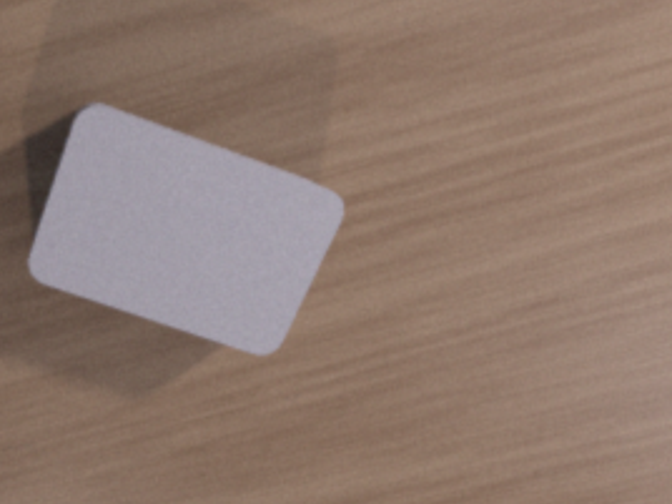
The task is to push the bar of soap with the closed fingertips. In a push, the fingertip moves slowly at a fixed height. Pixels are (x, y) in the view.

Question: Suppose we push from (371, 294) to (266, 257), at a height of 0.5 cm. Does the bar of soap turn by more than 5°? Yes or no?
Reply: No
